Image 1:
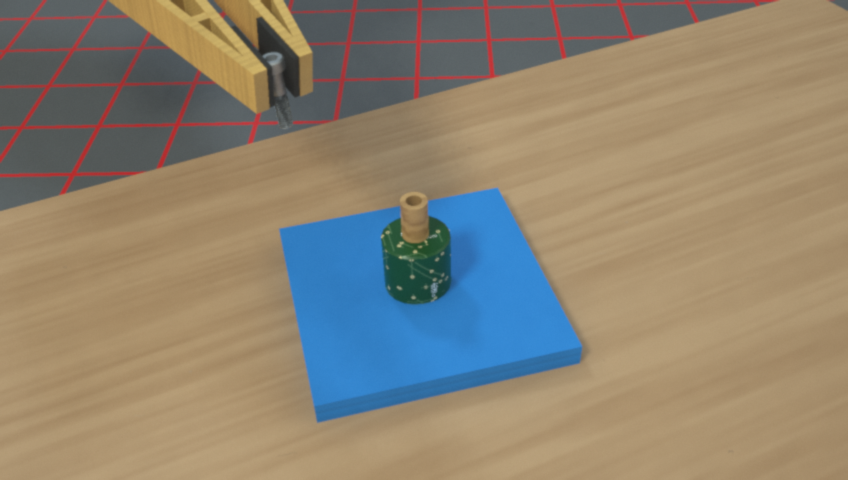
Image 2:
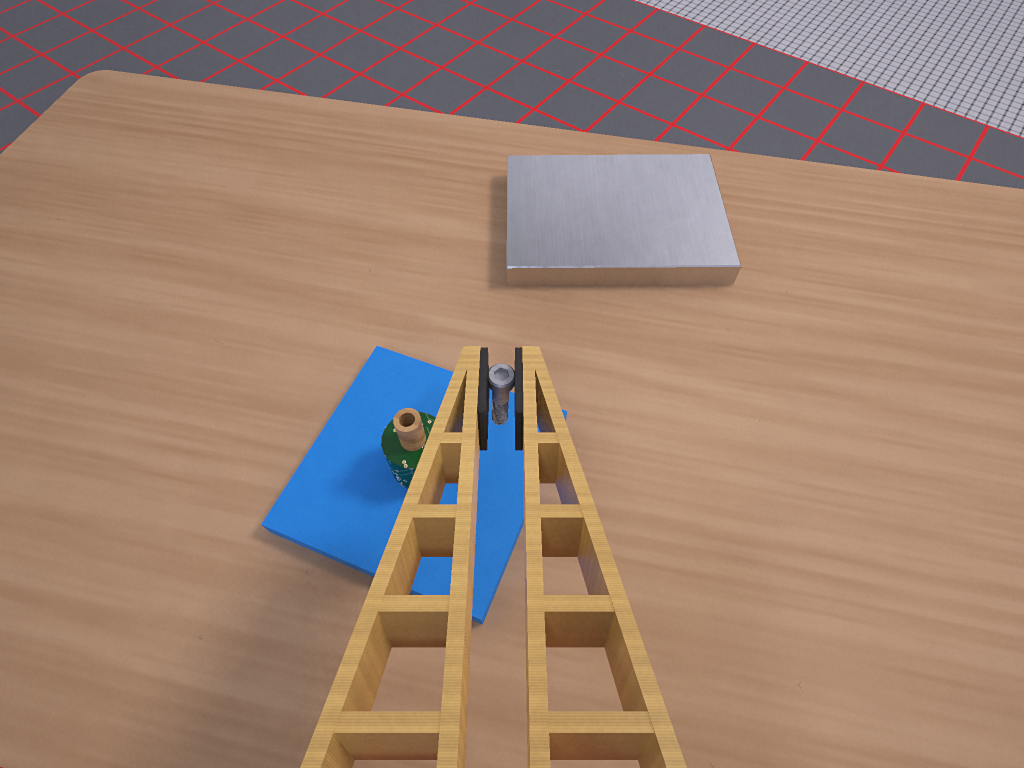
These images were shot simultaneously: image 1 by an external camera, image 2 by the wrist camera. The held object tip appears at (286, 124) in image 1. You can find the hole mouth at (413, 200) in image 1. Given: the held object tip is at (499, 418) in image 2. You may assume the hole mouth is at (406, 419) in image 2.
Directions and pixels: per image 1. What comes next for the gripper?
Tilt the held object's upper end 3° right, pivoting on its leading end. Move the held object 33.2 mm right. Then push it straight in.
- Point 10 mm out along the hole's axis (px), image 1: (412, 173)
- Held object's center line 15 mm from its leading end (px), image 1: (275, 76)
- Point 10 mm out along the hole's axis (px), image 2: (401, 403)
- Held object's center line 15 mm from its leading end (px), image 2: (500, 386)
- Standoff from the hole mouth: 30.4 mm
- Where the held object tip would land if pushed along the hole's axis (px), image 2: (502, 469)
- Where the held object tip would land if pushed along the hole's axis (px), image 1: (300, 212)

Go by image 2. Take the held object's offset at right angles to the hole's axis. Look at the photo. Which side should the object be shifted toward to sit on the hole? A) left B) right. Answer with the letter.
A

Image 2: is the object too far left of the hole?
no

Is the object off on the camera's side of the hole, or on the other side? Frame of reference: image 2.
the camera's side

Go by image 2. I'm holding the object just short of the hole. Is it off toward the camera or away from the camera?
It's off toward the camera.
